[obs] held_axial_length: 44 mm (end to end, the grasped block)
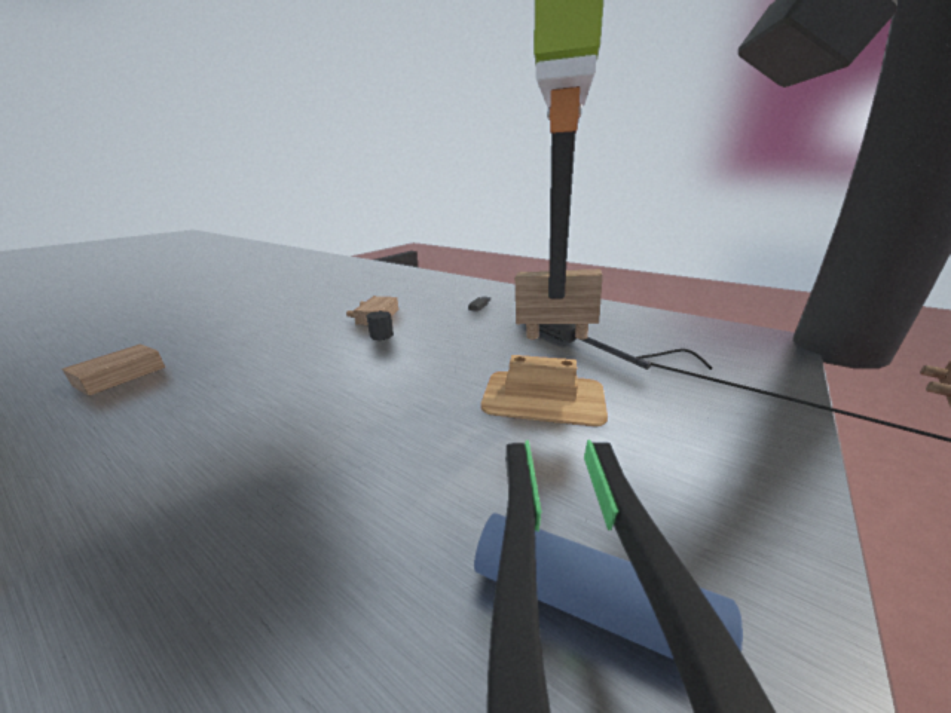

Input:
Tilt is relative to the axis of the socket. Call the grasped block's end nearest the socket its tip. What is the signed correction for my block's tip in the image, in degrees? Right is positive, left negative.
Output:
-4.5°
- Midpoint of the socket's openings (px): [543, 361]
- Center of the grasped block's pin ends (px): [556, 337]
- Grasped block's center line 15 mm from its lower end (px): [556, 316]
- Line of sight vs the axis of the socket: 63.6 degrees
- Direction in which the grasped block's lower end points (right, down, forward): [0.08, 0.90, 0.44]
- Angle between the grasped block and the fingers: 3.1 degrees
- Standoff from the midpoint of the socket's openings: 18.8 mm
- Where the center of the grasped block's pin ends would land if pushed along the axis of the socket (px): [554, 361]
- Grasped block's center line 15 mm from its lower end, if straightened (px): [558, 316]
